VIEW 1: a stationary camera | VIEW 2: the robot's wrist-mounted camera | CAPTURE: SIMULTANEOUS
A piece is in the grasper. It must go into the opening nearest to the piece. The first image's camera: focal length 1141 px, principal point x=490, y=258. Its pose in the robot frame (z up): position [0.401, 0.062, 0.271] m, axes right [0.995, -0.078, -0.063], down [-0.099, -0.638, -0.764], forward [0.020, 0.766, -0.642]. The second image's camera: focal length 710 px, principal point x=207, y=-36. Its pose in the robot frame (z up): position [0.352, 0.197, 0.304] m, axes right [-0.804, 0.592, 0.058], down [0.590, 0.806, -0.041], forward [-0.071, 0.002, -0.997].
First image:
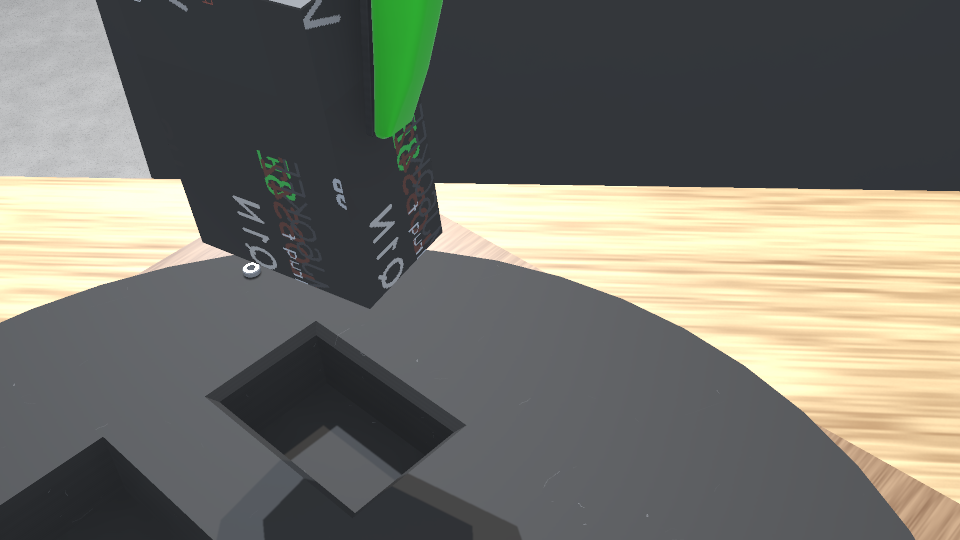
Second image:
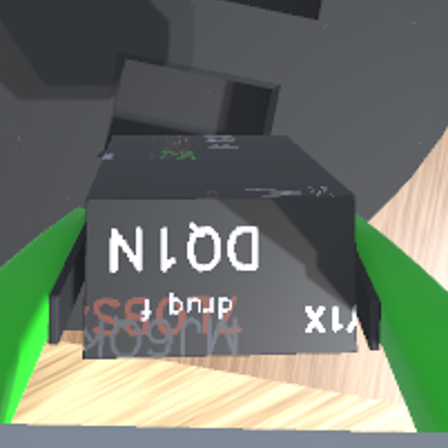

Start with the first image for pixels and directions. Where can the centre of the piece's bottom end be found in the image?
x=321, y=238
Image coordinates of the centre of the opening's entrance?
x=332, y=410
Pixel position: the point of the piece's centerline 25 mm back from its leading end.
x=295, y=134
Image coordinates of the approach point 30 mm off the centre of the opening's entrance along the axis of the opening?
x=309, y=307
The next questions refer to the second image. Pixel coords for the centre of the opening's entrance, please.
x=189, y=120
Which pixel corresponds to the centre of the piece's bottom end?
x=199, y=185
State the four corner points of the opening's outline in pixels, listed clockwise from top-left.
x=123, y=59, x=273, y=89, x=254, y=181, x=103, y=151
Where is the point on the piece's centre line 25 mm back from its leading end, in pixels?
x=206, y=212
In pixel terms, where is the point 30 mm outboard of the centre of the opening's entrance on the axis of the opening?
x=192, y=141
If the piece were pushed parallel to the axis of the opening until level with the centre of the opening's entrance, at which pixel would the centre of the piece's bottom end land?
x=192, y=147
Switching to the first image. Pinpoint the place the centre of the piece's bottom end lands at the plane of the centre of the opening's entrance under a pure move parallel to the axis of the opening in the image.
x=351, y=384
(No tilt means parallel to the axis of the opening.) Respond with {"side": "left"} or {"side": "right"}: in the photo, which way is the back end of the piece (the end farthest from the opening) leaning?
{"side": "left"}
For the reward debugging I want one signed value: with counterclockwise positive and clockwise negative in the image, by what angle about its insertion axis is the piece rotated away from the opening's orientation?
11°
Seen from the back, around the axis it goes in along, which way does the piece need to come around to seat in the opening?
Clockwise
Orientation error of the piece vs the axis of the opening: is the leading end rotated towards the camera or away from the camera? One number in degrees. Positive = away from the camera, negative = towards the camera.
1
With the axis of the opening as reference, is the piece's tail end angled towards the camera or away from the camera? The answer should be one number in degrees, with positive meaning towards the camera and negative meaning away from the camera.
1
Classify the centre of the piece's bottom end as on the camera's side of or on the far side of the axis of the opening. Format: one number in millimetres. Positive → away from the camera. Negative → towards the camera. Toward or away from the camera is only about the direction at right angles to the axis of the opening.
6.5
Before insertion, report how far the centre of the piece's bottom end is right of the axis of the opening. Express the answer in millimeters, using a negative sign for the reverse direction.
5.1
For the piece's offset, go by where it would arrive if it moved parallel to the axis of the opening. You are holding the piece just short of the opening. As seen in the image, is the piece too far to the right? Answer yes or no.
Yes
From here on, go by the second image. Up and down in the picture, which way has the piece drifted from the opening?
Down
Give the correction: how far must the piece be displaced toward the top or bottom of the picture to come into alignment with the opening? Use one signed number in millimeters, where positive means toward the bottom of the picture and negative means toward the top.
-8.2 mm
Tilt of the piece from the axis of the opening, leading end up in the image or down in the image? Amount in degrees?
3° down
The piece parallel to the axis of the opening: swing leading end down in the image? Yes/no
no
